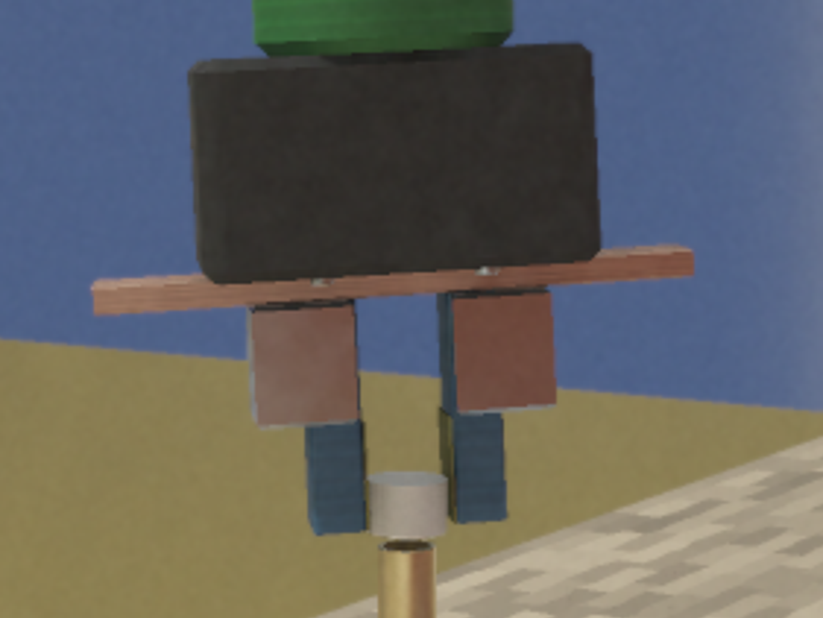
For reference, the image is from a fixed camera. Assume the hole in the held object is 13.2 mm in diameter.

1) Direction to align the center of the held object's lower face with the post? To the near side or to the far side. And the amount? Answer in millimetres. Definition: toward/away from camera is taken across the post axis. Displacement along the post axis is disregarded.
Hard to tell from this view: probably between 10.0 mm to the near side and 2.0 mm to the far side. I'd look again from closer, or from another side.

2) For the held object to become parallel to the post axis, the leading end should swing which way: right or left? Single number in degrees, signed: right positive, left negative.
1

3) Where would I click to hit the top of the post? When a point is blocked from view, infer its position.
[406, 545]

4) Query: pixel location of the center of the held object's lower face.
[406, 530]

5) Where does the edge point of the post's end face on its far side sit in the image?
[406, 539]

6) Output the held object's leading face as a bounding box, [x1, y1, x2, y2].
[365, 522, 446, 539]

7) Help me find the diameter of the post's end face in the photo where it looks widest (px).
58 px

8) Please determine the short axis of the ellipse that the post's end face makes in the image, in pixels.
13 px

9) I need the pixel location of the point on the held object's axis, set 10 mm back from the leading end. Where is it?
[407, 483]

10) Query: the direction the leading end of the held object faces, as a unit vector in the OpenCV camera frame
[-0.02, 1.00, -0.01]

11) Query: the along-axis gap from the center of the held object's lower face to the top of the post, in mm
2.6 mm

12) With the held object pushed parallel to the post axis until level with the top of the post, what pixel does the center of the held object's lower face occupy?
[406, 542]

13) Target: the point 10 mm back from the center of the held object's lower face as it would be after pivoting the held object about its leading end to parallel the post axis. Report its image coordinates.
[405, 483]

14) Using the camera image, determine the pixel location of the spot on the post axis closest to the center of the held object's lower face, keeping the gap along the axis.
[406, 533]
